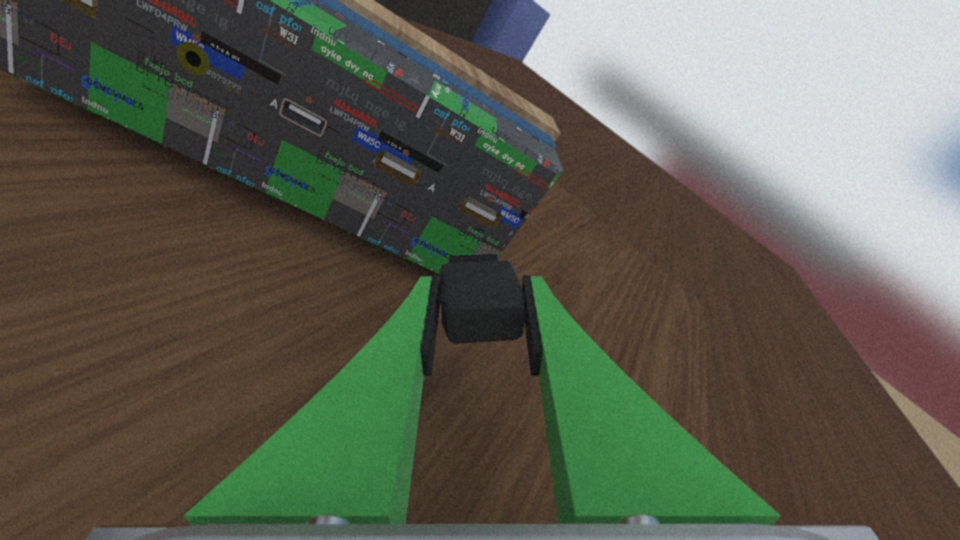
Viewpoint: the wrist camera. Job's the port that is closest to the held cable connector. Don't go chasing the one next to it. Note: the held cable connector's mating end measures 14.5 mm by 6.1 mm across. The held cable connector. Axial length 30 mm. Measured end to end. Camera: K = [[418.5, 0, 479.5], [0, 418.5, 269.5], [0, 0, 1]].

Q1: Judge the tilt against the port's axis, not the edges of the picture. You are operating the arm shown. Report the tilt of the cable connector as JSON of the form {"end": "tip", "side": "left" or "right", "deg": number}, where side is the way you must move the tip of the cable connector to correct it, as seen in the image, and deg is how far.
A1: {"end": "tip", "side": "right", "deg": 6}
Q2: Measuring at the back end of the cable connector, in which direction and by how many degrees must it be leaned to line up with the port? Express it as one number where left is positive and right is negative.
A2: +6°
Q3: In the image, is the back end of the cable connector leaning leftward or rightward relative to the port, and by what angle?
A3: Rightward, 6°
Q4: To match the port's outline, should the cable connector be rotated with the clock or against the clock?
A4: with
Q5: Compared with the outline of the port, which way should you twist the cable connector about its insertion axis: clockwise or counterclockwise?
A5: Twist it clockwise.
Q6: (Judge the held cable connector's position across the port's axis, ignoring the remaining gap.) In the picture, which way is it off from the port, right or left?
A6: left
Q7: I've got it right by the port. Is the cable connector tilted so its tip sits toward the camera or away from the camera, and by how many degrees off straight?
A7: Tip away from the camera, 6°
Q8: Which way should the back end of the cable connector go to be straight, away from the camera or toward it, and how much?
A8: Away from the camera, 6 degrees.
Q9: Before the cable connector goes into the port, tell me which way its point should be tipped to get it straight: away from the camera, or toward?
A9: Toward
